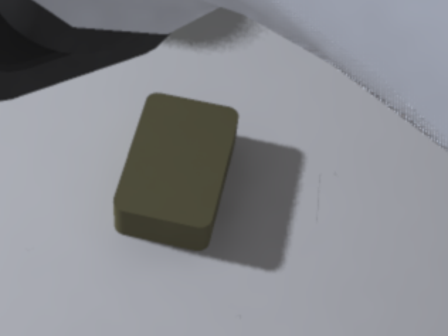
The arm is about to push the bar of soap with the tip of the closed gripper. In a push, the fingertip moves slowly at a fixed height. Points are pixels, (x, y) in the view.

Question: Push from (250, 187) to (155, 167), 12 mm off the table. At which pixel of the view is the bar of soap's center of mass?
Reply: (177, 169)

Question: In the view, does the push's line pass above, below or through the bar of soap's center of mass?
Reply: Through it

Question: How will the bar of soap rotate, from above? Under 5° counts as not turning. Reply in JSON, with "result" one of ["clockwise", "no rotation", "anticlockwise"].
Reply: {"result": "no rotation"}
